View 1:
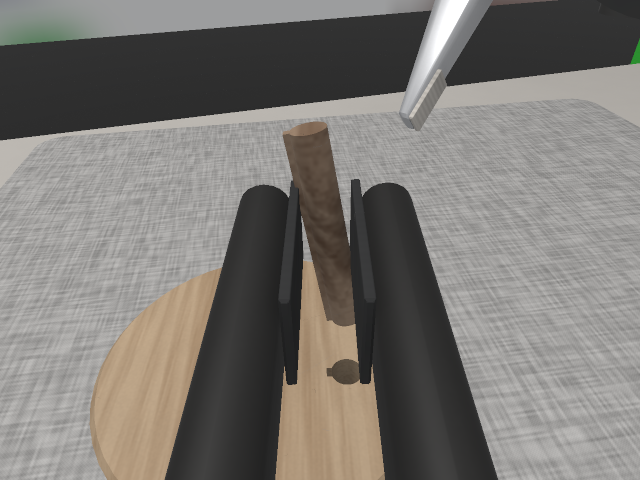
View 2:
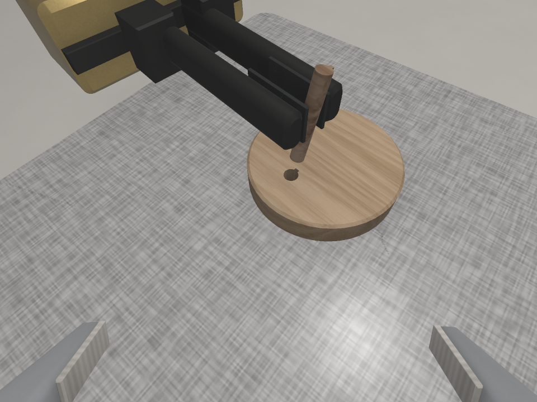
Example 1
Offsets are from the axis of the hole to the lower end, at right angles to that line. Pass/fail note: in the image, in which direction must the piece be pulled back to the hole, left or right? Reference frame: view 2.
Left
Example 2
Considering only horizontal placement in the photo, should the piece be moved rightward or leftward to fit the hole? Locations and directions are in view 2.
It should be moved leftward.
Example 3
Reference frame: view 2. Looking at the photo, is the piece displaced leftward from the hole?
No
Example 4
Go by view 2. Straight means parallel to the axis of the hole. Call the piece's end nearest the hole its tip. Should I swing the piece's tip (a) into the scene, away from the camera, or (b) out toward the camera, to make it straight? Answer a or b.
a
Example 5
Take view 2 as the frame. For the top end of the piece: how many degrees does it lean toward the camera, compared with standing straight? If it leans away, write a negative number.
-5°
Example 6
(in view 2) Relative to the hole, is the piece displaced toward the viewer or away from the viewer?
Toward the viewer
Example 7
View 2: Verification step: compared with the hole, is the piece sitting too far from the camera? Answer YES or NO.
NO
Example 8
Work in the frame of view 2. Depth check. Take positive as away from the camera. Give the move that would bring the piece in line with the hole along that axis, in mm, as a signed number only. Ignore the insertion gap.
+2
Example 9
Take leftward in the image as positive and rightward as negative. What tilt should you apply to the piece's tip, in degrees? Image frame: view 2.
-9°
